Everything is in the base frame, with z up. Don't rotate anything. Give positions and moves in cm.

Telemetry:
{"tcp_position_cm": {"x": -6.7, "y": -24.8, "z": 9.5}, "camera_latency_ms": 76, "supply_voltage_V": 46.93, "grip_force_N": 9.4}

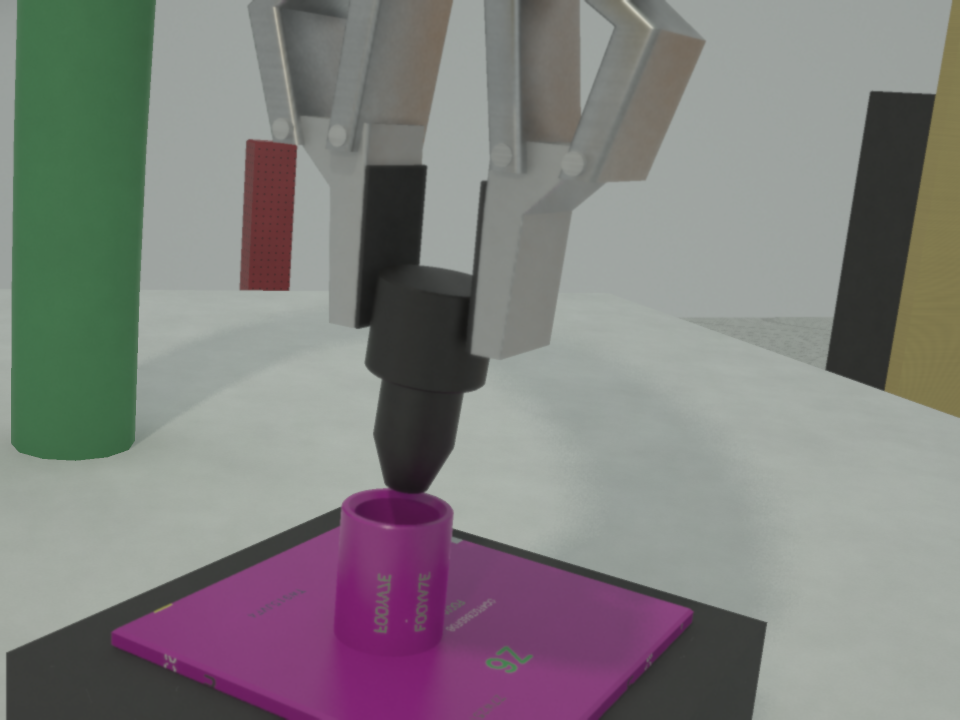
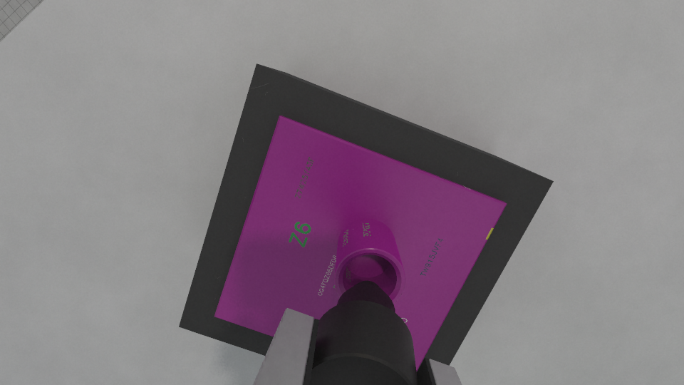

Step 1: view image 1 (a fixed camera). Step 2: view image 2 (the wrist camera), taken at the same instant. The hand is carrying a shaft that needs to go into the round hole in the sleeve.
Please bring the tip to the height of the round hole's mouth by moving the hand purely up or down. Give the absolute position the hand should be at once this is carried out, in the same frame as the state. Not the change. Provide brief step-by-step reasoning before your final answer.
Now at {"x": -6.7, "y": -24.8, "z": 9.5}
Move by {"x": 0.0, "y": 0.0, "z": -0.5}
x: -6.7 + 0.0 = -6.7
y: -24.8 + 0.0 = -24.8
z: 9.5 - 0.5 = 9.0
=> {"x": -6.7, "y": -24.8, "z": 9.0}
